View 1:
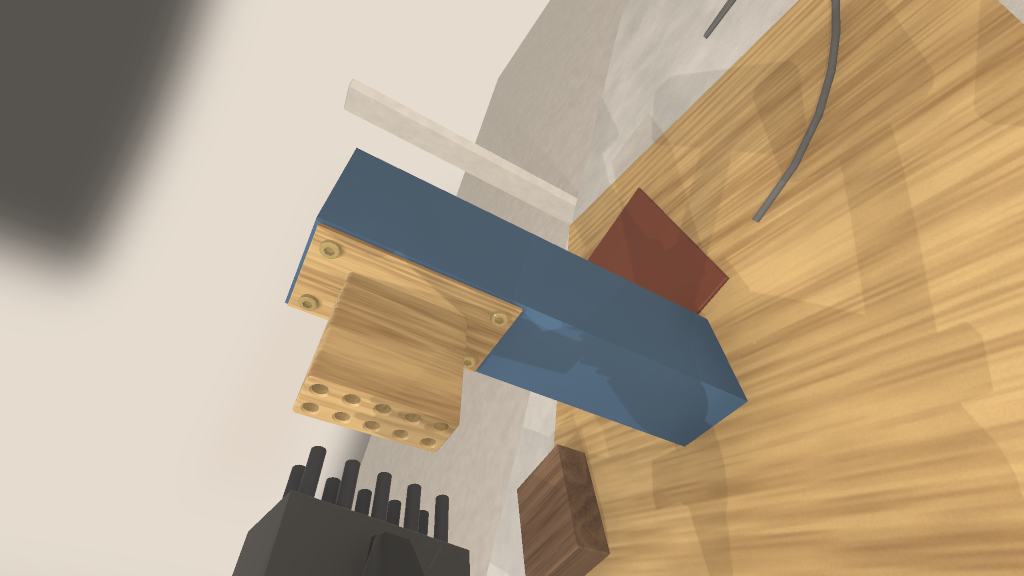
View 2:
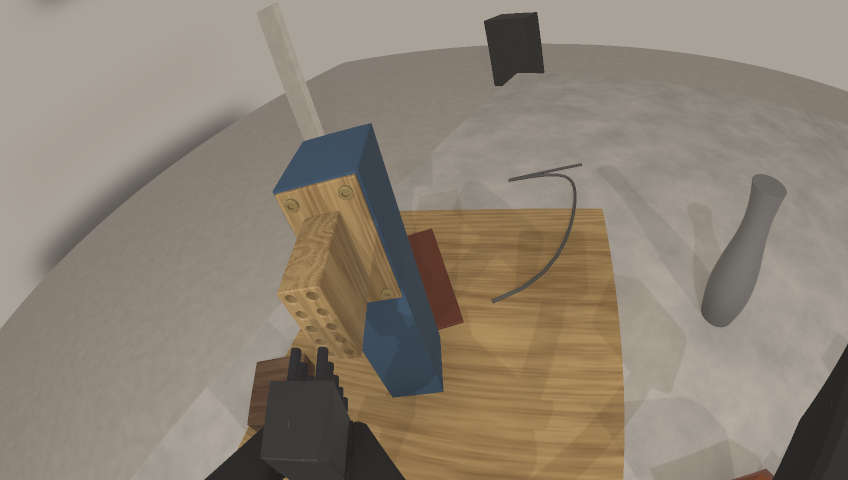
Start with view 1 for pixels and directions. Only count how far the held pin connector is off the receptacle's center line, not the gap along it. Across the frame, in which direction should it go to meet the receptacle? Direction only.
left

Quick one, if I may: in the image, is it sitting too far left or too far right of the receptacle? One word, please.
right

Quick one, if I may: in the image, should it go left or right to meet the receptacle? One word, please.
left

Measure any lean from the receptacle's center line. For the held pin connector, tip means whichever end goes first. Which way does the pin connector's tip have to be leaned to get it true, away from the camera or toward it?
Toward

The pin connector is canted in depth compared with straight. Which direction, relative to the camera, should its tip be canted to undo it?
Toward the camera

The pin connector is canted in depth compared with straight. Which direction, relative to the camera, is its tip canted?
Away from the camera

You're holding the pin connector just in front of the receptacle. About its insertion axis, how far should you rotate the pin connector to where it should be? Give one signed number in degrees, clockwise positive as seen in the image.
-12°

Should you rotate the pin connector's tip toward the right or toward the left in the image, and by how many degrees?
Toward the right, 2°

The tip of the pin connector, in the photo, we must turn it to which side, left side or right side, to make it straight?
right

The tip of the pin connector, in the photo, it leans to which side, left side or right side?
left

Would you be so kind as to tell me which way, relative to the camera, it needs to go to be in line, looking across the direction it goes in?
Away from the camera

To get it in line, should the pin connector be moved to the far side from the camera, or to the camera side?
To the far side from the camera, 1.5 mm.
